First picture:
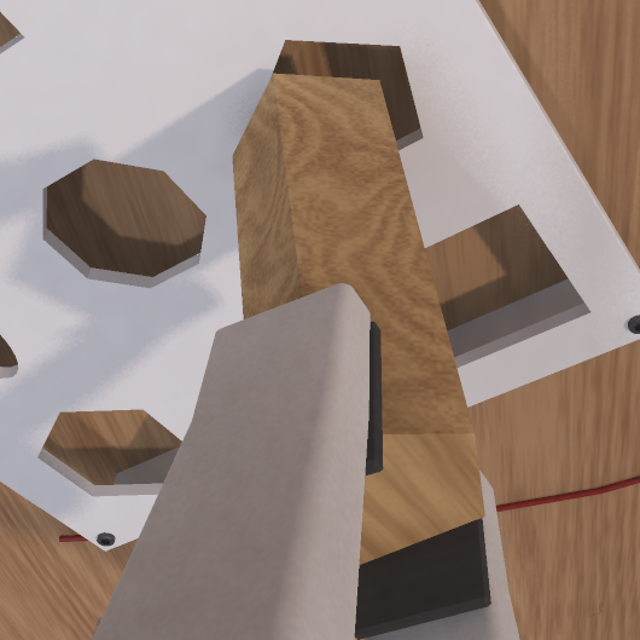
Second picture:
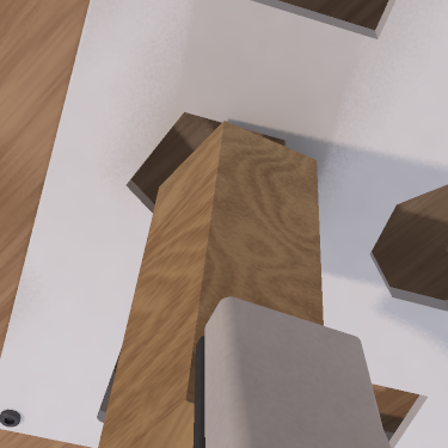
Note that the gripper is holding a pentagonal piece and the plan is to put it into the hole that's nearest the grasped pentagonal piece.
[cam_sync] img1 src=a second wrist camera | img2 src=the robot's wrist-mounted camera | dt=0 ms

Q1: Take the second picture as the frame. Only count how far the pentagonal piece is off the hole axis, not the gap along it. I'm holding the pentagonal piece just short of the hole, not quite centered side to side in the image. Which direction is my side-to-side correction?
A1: Leftward.
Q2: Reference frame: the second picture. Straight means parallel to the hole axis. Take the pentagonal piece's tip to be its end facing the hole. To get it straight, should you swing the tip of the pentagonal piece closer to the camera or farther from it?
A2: closer
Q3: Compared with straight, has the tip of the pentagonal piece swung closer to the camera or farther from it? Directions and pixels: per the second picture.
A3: farther
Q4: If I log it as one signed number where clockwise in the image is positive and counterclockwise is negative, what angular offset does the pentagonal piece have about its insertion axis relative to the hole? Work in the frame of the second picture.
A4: 5.2°
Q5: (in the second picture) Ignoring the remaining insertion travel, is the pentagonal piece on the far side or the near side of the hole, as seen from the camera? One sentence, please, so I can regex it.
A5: It is on the far side.
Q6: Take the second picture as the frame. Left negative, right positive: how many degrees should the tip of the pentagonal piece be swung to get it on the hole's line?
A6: -3.8°
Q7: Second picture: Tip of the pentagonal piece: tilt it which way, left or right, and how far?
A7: 3.8° to the left
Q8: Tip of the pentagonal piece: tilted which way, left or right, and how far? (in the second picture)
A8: 3.8° to the right
